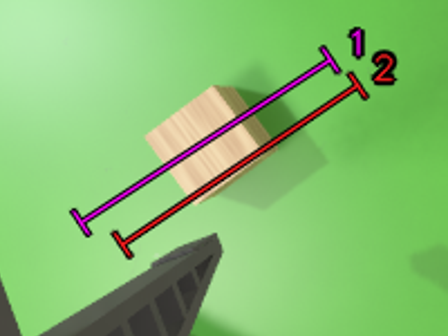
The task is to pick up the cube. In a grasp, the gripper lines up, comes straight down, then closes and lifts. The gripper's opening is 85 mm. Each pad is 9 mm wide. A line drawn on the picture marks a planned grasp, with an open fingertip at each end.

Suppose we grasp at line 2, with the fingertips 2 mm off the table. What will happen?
It's held firmly, and lifts cleanly.
